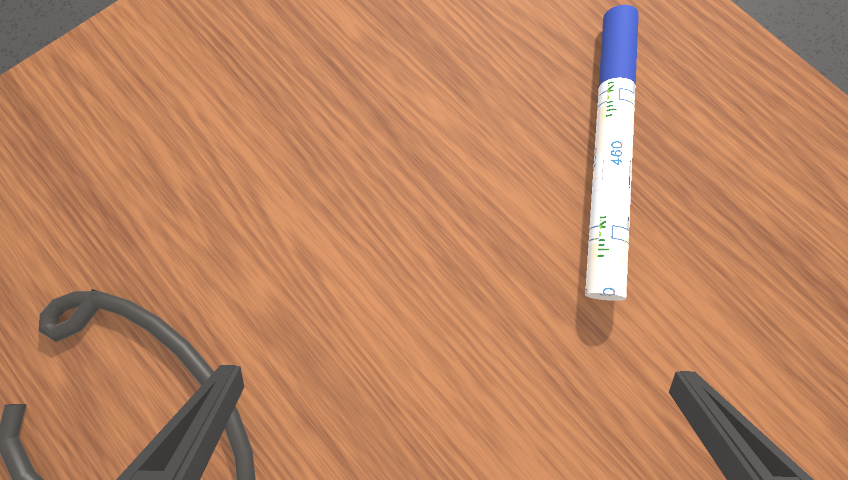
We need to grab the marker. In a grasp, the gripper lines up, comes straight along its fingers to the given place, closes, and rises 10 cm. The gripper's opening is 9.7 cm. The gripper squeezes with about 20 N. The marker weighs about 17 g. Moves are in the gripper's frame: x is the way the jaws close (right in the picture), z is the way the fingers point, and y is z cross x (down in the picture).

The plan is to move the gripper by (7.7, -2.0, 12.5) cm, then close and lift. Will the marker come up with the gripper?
Yes.

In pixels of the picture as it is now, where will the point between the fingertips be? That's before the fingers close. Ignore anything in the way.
(610, 152)
